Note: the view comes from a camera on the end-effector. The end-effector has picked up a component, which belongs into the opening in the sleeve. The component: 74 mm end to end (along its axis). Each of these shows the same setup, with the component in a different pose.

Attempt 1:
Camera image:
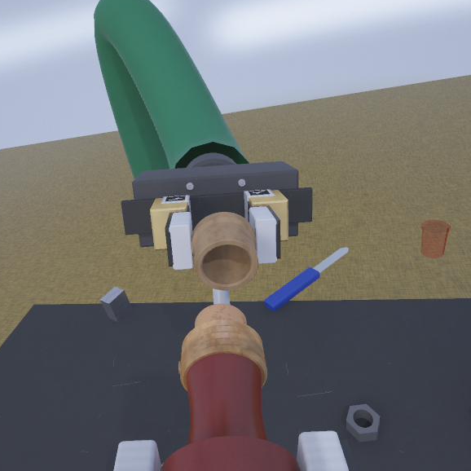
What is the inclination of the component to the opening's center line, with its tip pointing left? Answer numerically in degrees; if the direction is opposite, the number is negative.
-2

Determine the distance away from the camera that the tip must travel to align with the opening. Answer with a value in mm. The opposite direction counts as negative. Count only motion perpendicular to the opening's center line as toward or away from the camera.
-9.4
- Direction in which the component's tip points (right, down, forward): [-0.02, -0.50, 0.87]

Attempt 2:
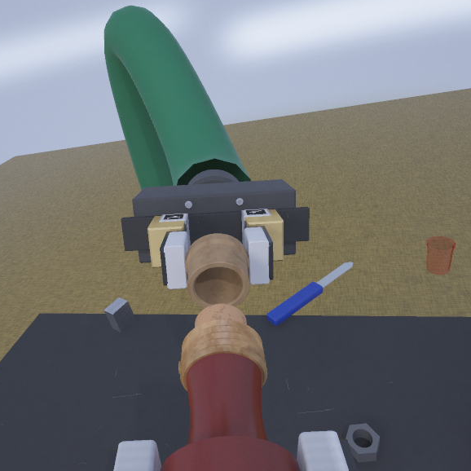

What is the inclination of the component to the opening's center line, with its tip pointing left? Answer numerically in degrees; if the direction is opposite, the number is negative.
0

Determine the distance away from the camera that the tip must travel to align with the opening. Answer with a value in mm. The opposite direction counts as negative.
0.0
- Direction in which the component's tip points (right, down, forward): [-0.02, -0.50, 0.87]

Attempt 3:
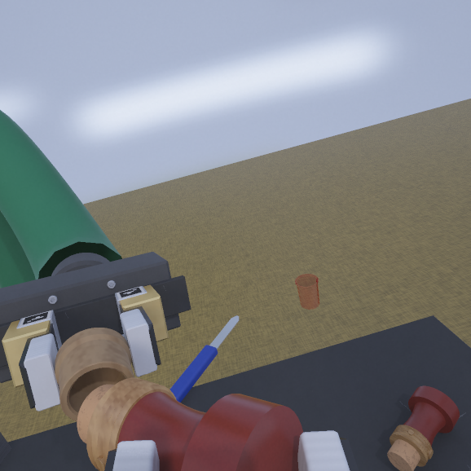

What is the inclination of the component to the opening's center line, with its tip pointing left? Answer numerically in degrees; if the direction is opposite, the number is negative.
30

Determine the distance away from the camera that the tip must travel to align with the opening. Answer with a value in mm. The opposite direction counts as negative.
-1.8
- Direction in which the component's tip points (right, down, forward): [-0.77, 0.06, 0.63]

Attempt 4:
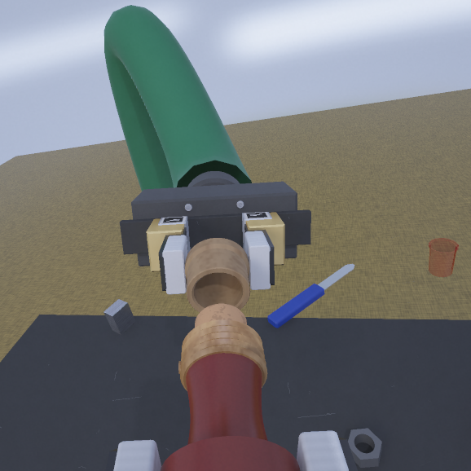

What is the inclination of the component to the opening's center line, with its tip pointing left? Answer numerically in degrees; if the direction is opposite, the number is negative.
0

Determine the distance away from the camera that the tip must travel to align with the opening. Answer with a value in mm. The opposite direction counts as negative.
-0.1
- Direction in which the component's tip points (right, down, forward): [-0.02, -0.50, 0.87]
